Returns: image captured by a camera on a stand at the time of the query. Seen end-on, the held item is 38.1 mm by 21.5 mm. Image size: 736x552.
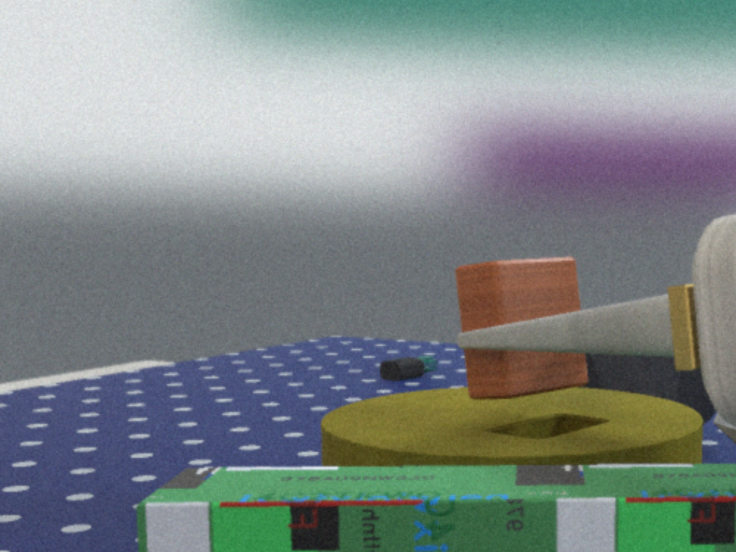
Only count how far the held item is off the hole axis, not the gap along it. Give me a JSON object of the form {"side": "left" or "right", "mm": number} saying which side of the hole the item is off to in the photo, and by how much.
{"side": "left", "mm": 6.6}

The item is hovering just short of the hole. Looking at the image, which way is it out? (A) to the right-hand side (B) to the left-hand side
B

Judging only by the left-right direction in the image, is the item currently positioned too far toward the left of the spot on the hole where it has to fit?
Yes

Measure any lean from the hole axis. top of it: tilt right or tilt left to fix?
right

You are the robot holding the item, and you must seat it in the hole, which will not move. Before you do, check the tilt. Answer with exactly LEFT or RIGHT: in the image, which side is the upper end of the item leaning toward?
LEFT

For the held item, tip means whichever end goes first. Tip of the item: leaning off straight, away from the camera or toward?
Toward
